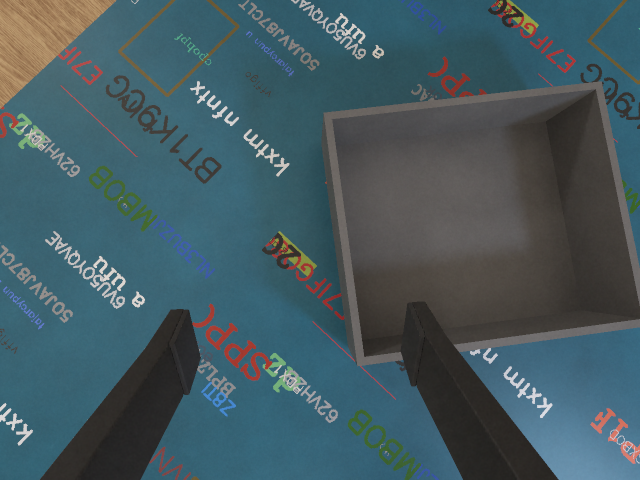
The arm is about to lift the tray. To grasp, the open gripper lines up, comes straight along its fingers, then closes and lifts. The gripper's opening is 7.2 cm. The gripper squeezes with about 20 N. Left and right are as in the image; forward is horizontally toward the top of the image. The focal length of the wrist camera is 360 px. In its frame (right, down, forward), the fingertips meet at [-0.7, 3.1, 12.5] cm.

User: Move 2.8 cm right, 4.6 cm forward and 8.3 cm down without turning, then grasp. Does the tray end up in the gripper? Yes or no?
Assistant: Yes

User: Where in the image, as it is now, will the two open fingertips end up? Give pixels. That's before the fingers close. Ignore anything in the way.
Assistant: [290, 230] and [412, 227]

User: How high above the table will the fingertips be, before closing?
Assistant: 1.6 cm
